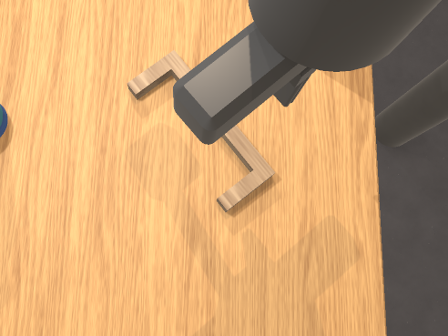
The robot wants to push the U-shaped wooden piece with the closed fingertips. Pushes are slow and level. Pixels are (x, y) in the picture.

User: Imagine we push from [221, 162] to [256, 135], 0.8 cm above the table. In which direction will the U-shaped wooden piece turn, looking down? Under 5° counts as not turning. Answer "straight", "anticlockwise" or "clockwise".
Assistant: anticlockwise

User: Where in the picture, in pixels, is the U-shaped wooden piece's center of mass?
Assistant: [208, 122]

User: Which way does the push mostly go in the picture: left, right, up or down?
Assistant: right
